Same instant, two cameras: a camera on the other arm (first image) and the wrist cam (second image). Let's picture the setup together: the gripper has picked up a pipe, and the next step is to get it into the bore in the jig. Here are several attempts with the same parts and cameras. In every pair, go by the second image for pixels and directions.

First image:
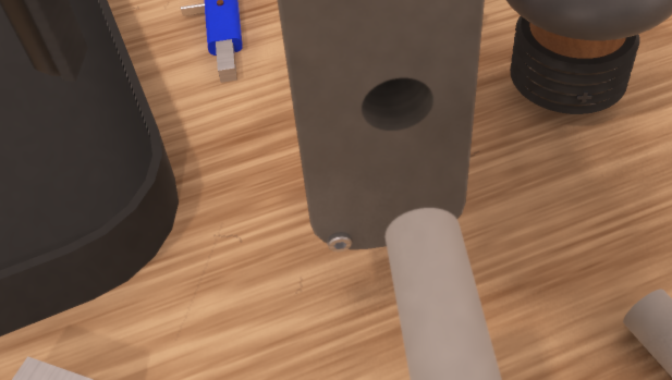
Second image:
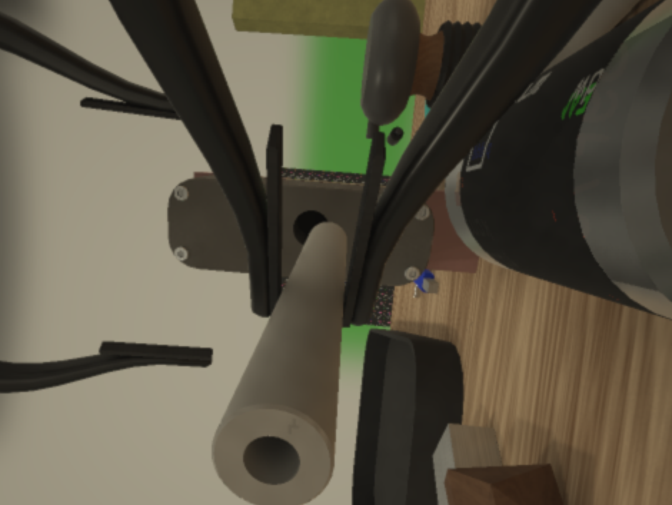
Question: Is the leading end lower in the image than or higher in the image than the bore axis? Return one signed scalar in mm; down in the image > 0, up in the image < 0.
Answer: 0.7
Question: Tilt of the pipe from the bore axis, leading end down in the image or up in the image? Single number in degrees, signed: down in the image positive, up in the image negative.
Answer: -1

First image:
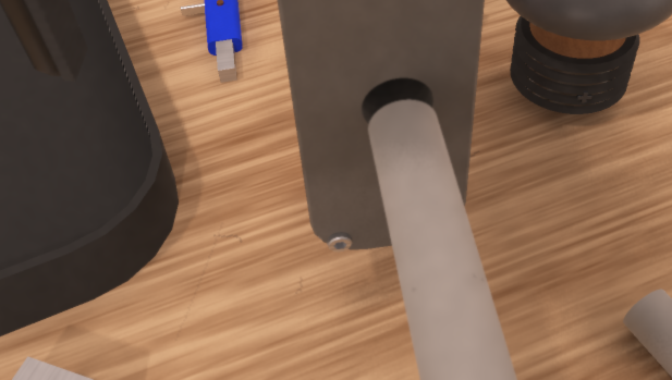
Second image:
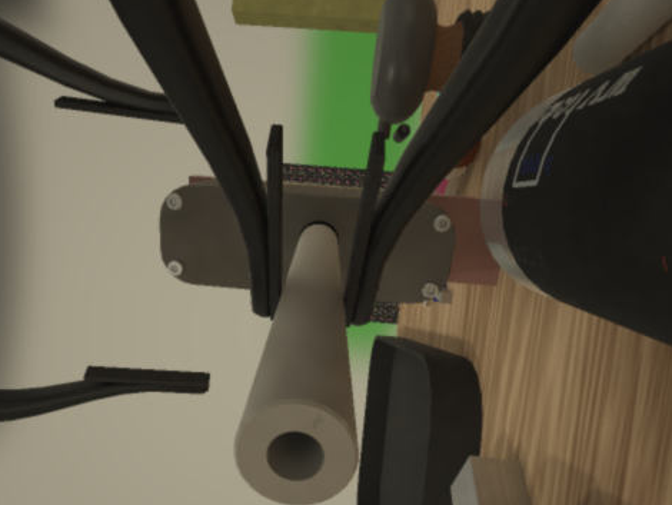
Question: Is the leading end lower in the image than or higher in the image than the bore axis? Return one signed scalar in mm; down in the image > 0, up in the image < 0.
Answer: 0.0
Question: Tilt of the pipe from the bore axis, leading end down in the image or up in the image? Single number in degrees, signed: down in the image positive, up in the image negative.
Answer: 0

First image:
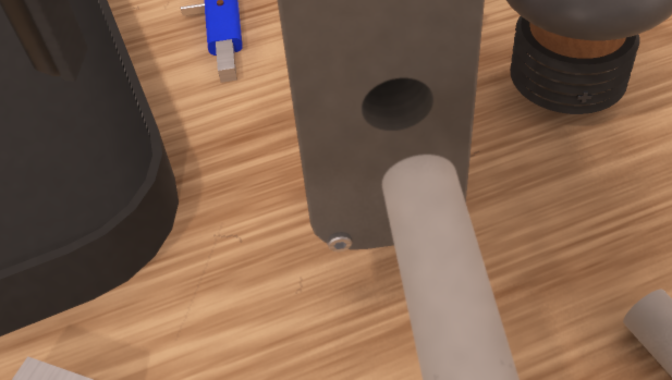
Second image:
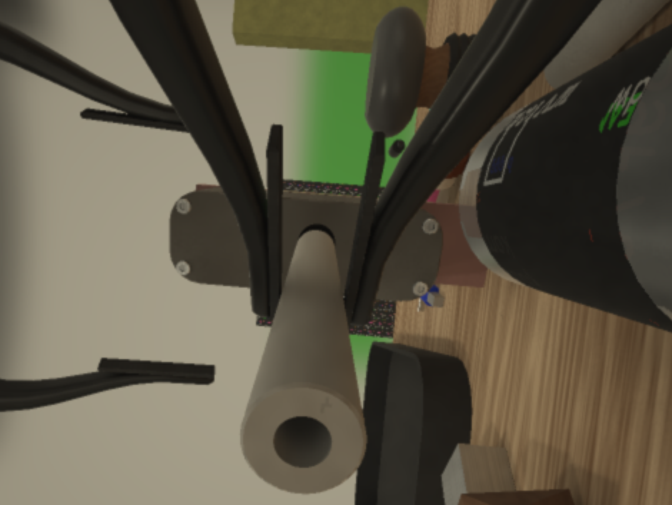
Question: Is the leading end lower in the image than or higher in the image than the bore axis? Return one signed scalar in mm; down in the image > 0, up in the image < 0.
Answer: -0.3
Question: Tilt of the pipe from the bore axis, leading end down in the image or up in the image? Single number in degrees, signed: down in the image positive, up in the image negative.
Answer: 0

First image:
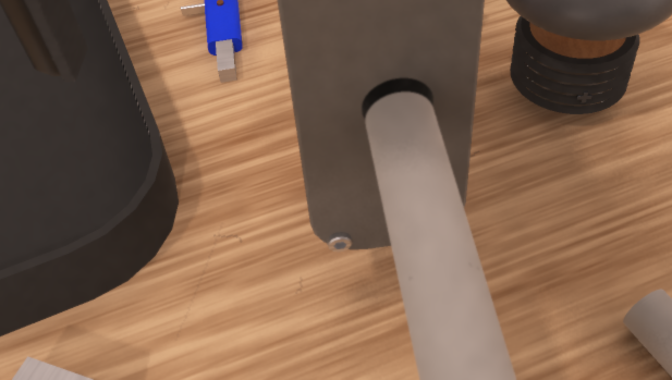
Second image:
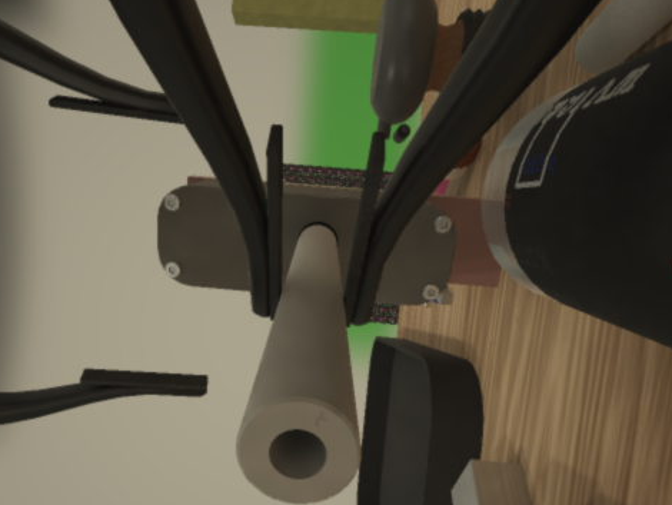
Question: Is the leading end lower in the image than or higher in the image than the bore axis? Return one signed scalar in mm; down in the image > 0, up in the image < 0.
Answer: 0.2
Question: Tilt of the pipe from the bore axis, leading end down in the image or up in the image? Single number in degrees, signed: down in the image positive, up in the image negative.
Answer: 0

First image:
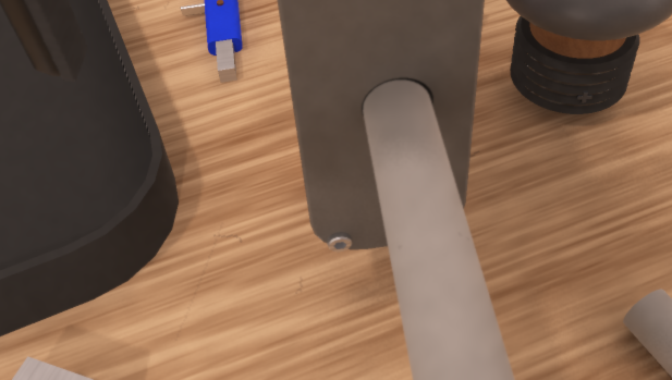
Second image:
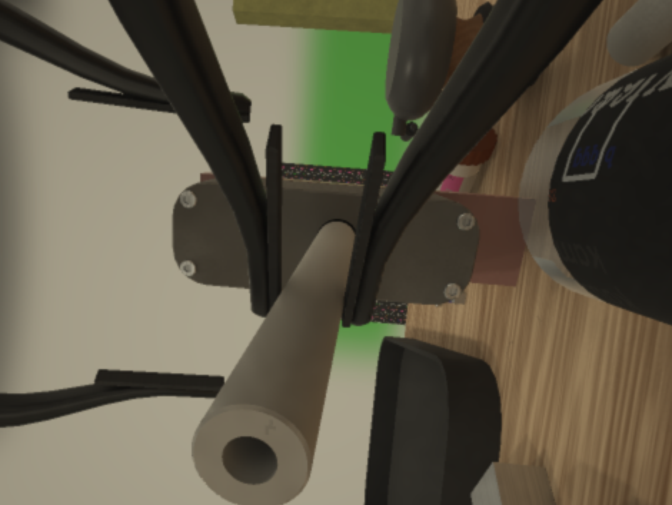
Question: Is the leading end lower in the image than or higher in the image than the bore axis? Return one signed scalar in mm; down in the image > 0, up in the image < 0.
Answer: 0.2
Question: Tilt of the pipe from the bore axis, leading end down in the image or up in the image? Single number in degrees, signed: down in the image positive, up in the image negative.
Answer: -1
